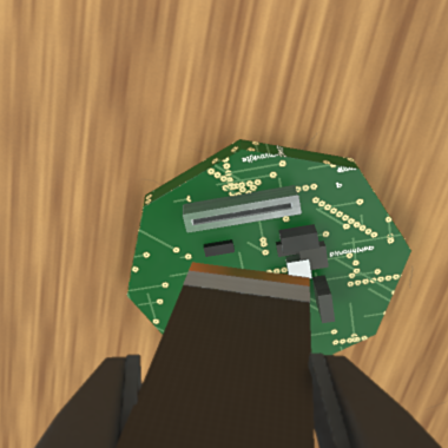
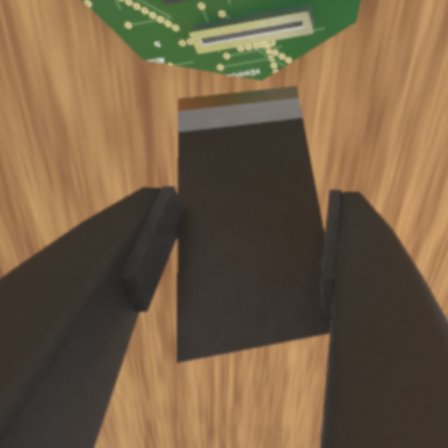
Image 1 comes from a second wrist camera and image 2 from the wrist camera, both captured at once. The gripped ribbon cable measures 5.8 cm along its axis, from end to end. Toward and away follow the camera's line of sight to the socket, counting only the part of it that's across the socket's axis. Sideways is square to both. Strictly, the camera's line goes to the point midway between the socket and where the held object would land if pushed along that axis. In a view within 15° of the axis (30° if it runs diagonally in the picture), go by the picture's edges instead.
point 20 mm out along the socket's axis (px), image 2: (237, 71)
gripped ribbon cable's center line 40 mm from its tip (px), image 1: (225, 396)
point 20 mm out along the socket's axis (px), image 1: (249, 264)

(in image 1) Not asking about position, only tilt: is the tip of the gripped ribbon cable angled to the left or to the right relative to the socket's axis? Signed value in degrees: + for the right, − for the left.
9

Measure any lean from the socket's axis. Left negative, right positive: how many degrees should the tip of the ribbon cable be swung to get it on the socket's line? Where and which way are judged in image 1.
-9°
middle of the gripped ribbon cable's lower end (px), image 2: (238, 93)
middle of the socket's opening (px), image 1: (241, 214)

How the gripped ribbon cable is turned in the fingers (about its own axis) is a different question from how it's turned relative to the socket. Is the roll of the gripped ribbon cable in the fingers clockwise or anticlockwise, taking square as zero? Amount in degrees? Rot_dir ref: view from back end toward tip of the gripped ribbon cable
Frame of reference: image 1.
clockwise, 2 deg
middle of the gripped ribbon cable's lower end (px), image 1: (249, 270)
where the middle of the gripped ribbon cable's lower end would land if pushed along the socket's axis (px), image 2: (255, 42)
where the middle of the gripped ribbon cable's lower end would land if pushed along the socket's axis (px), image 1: (239, 206)
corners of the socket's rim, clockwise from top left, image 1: (192, 220), (291, 203), (291, 208), (193, 224)
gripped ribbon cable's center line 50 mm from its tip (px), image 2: (257, 298)
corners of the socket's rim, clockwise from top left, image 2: (200, 39), (301, 21), (303, 26), (202, 44)

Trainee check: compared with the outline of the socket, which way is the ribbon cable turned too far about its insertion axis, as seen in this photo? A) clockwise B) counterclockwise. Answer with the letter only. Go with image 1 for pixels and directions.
A

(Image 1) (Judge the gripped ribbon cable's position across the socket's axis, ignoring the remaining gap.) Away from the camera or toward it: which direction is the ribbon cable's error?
Toward the camera.

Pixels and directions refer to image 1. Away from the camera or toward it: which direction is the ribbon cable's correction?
Away from the camera.

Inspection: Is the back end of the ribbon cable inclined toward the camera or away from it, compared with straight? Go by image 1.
The back end is inclined 14° toward the camera.

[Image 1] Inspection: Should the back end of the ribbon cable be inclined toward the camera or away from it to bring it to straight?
The back end should be inclined 14° away from the camera.
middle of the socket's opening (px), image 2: (251, 33)

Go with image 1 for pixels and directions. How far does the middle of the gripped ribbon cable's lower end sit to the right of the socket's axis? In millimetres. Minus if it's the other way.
0
